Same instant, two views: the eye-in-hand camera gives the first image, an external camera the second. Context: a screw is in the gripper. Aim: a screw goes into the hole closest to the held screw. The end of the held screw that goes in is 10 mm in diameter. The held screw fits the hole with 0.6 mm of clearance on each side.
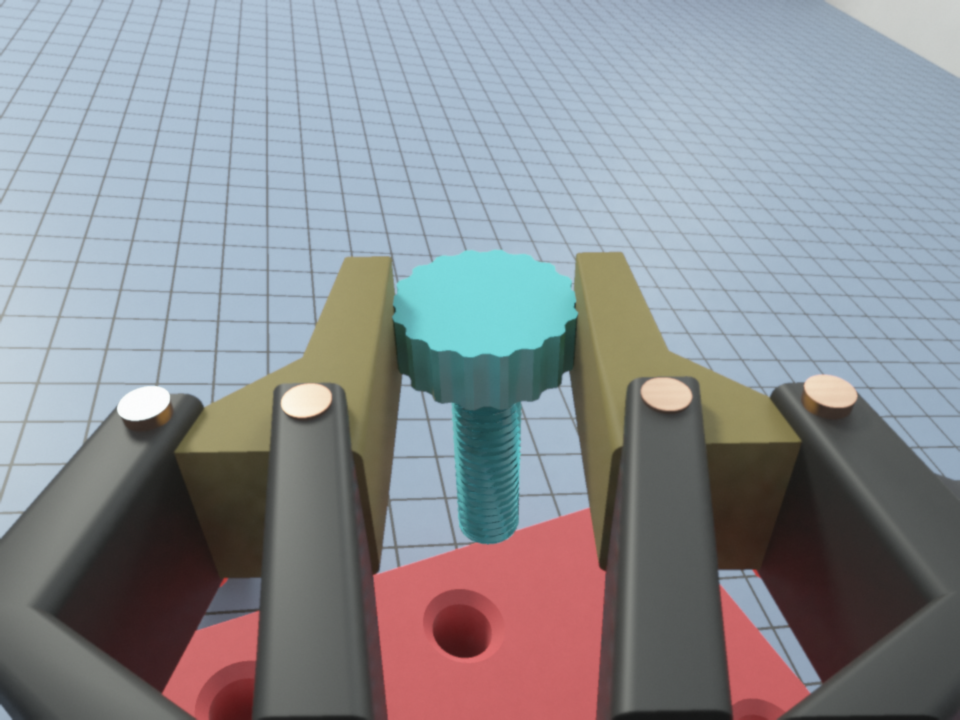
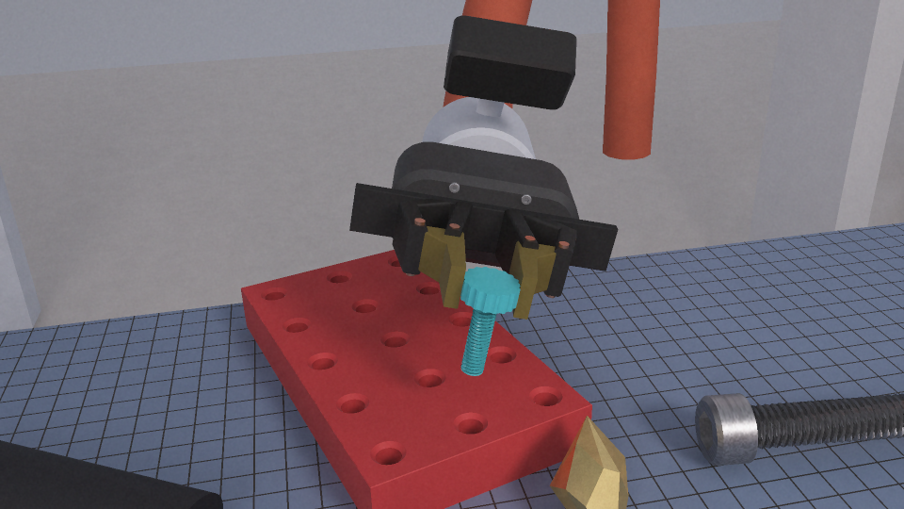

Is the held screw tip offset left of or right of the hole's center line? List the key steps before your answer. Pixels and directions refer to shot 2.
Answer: Tip at (471, 369), hole at (470, 423)
Gap along the axis ≈ 28.3 mm
Pushed straight in, it lands at (472, 423)
Its miss has a component of 2.2 px right
Scale that way ≈ 2.27 px/mm
Offset = 2.2 / 2.27 = 1.0 mm
So: right
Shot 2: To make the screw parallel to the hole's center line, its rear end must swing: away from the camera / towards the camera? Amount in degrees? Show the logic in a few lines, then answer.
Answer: Tip at (471, 369)
30 mm back along its center line: (485, 309)
If it were straight, that would be at (470, 308)
The difference has a component of 0.4 px away from the camera
At about 1.24 px/mm, that's 0.4 / 1.24 = 0.3 mm
Its rear end leans asin(0.3 / 30) = 1° that way, so its tip points towards the camera
So: towards, 1 degree
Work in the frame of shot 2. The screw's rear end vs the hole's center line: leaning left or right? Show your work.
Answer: Tip at (471, 369)
30 mm back along its center line: (485, 309)
If it were straight, that would be at (470, 308)
The difference has a component of 14.8 px right
At about 2.45 px/mm, that's 14.8 / 2.45 = 6.0 mm
Its rear end leans asin(6.0 / 30) = 12° that way, so its tip points left
So: right
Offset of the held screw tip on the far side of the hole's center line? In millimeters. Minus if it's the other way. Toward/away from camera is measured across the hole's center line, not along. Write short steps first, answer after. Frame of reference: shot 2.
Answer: Shot 2: tip at (471, 369), hole at (470, 423)
Shot 1: tip at (488, 521), hole at (464, 624)
Let g be the gap along the axis, d the offset away from shot 2's camera, and s the offset to the right in shot 2
s ≈ 1.0 mm
In shot 2 it looks 22.2 mm out along the axis: 0.79 g + 0.62 d = 22.2
In shot 1 it looks 16.1 mm out along the axis: 0.57 g - 0.8 d - 0.19 s = 16.1
Solving: g = 28.3 mm, d = -0.2 mm
So: -0.2
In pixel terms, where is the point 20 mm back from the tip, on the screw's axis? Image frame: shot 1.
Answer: (487, 431)
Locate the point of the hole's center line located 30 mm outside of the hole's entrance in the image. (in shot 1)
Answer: (496, 517)
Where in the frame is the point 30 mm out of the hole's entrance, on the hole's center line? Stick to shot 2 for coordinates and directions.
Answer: (469, 366)
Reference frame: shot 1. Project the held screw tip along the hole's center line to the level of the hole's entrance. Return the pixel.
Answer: (459, 622)
